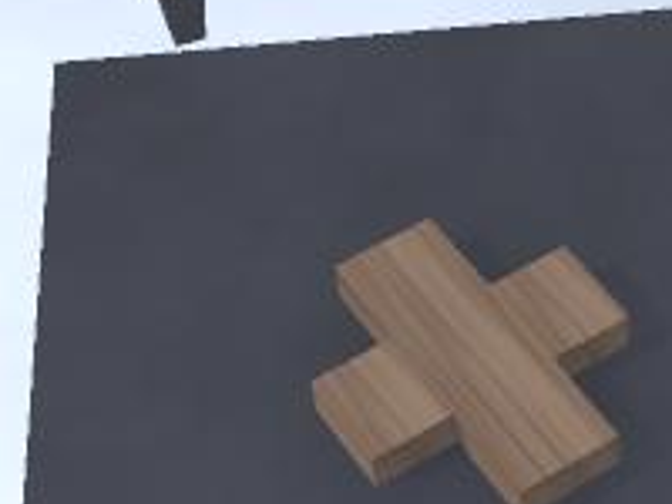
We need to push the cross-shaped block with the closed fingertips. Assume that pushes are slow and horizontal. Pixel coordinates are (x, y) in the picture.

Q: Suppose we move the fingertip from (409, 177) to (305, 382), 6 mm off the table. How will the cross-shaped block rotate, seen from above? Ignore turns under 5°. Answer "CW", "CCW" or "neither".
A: CCW
